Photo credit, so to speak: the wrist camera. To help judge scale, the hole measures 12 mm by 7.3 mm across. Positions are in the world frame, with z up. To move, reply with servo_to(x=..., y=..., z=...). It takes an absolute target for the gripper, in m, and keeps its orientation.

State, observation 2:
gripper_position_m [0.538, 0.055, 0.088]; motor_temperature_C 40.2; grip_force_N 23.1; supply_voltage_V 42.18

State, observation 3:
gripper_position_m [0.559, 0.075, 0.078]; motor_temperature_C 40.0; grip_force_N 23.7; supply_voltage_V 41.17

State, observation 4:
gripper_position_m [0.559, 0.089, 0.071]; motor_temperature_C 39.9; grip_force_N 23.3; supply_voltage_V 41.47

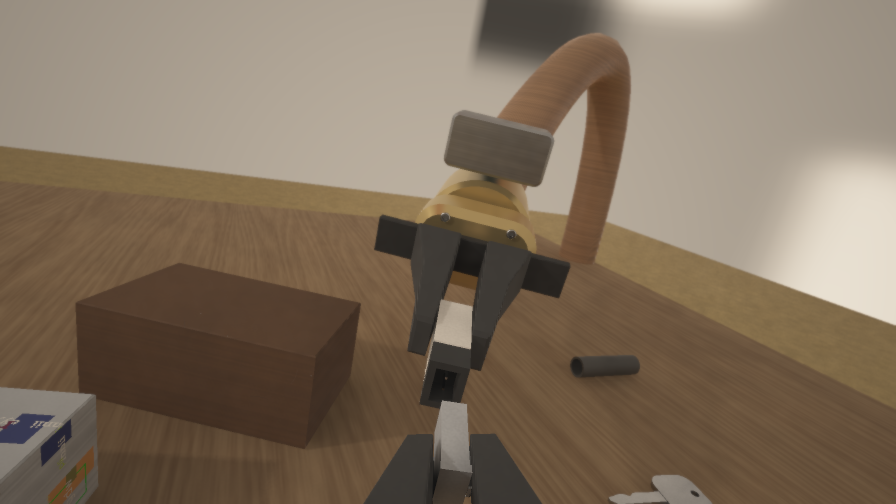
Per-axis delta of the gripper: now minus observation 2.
[0.021, 0.034, -0.017]

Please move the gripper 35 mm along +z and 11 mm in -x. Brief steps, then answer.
Now at [0.559, 0.089, 0.071]
Move by [-0.011, 0.000, 0.035]
x: 0.559 - 0.011 = 0.548
y: 0.089 + 0.000 = 0.089
z: 0.071 + 0.035 = 0.106
=> servo_to(x=0.548, y=0.089, z=0.106)
